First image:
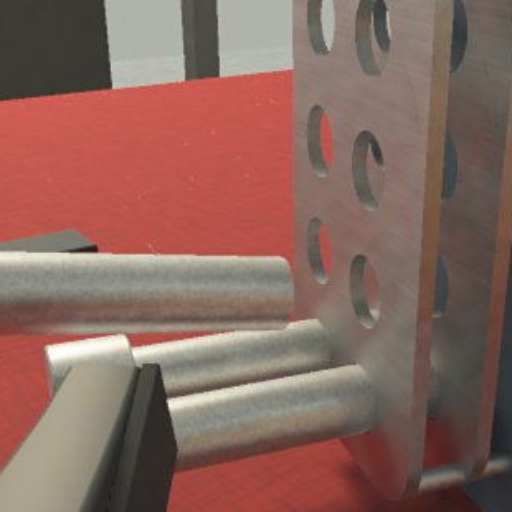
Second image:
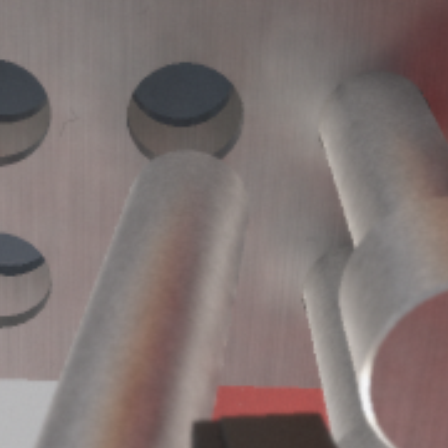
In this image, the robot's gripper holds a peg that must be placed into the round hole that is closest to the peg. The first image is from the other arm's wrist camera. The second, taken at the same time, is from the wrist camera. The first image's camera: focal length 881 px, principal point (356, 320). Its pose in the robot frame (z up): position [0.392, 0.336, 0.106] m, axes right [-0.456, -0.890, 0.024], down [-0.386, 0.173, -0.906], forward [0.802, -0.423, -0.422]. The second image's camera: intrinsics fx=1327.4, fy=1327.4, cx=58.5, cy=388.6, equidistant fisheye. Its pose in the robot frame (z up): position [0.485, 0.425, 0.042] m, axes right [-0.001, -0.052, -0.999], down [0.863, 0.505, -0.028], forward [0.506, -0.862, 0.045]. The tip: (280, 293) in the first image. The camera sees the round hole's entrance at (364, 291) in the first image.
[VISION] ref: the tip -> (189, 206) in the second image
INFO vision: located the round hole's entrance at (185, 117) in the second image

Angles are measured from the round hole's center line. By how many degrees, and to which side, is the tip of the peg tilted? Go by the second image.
9° to the right
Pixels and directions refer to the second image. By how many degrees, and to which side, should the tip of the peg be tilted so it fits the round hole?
9° to the left
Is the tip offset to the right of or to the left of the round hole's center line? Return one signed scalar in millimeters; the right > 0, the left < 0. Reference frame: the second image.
-0.5
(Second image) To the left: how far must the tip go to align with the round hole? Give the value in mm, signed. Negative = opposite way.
-0.5
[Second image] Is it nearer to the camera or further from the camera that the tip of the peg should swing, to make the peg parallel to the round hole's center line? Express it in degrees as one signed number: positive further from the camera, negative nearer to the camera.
-1
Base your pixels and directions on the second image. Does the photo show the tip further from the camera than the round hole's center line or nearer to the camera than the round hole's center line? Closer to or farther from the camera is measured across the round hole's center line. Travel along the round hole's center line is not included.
further
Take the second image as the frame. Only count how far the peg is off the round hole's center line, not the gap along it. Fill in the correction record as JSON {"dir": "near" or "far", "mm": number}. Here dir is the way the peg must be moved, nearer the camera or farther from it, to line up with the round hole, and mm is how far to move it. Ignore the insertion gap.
{"dir": "near", "mm": 5.2}
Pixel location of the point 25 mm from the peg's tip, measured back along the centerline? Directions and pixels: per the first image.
(160, 293)
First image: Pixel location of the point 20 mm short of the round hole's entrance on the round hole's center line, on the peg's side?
(273, 305)
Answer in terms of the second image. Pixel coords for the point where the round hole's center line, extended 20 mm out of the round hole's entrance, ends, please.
(190, 179)
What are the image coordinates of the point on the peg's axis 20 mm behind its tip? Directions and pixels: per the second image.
(168, 283)
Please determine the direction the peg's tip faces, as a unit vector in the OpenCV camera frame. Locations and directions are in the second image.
[0.20, -0.54, 0.82]
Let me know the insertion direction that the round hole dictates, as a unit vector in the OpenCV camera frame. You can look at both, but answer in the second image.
[0.05, -0.55, 0.83]
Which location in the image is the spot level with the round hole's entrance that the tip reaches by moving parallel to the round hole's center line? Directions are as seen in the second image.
(185, 153)
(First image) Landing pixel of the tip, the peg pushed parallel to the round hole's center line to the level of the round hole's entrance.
(353, 283)
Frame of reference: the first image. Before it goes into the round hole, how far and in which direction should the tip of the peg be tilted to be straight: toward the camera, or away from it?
4° toward the camera
